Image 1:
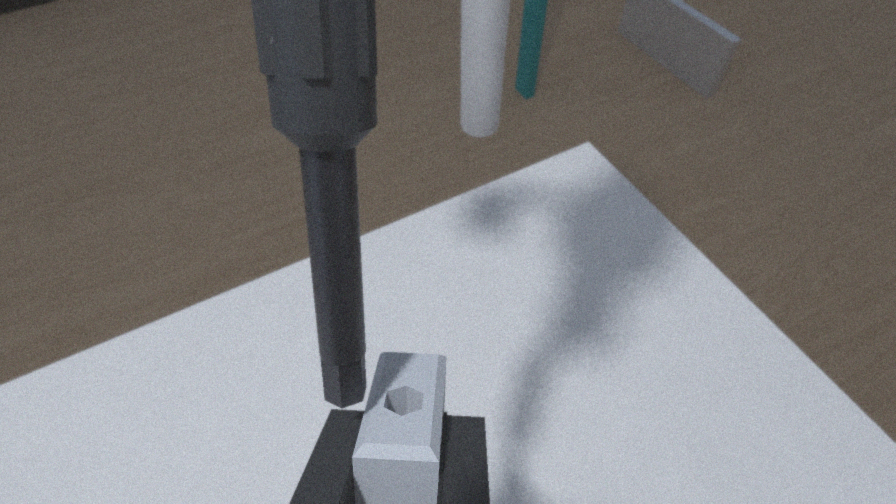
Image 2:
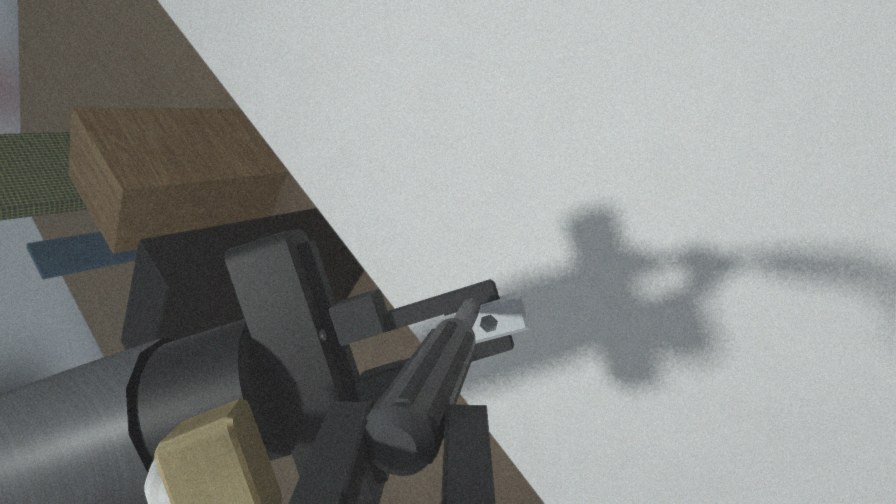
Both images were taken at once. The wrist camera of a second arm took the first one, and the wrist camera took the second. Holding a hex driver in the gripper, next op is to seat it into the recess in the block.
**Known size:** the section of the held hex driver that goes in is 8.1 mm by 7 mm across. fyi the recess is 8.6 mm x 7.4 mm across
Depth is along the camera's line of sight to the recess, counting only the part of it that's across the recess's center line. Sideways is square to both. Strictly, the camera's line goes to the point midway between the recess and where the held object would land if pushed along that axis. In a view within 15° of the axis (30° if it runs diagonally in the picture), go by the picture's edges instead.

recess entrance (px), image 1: (404, 400)
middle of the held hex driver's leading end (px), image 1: (346, 395)
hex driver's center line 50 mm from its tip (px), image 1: (325, 122)
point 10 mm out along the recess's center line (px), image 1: (403, 358)
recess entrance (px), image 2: (488, 323)
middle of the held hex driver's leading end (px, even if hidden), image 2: (472, 306)
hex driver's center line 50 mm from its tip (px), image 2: (454, 339)
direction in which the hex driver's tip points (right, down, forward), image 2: [0.17, -0.12, 0.98]
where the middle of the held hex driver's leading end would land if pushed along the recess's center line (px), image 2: (473, 304)
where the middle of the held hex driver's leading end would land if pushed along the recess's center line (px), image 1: (347, 412)

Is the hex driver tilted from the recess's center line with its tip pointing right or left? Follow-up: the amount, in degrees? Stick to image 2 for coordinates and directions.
0.0°

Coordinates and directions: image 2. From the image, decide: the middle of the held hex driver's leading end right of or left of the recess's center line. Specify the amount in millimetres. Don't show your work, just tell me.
left, 10 mm

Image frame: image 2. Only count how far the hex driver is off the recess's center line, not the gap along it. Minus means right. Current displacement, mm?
10 mm

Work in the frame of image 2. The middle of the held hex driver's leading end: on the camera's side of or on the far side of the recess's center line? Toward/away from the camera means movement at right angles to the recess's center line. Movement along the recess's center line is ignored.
camera's side

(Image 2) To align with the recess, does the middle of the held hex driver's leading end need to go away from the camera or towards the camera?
away
